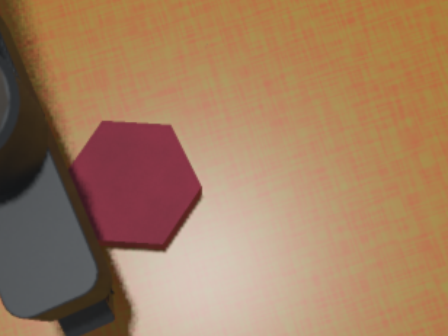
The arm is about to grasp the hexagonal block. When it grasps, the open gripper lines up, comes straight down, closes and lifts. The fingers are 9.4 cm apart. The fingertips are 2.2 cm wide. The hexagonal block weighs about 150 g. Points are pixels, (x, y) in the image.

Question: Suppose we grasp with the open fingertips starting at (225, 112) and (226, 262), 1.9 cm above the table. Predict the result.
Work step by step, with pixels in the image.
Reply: Way in: clear.
Between the pads: nothing. They close 0.4 cm to the side of it.
Answer: The fingers miss it, and close on air.
